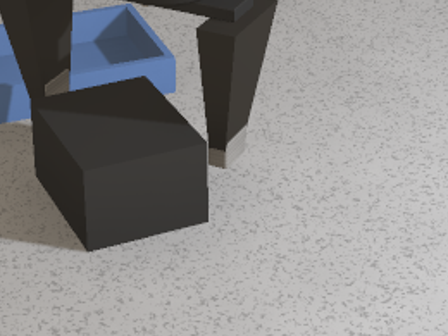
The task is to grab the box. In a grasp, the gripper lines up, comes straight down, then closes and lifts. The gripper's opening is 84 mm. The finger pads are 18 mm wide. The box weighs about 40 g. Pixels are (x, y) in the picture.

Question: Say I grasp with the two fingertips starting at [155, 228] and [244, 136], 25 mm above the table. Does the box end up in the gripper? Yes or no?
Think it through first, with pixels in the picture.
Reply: Way in: clear.
The fingers overlap it by 15 mm from their tips.
They meet a corner or a slope.
That's too steep for friction to hold.
Answer: No
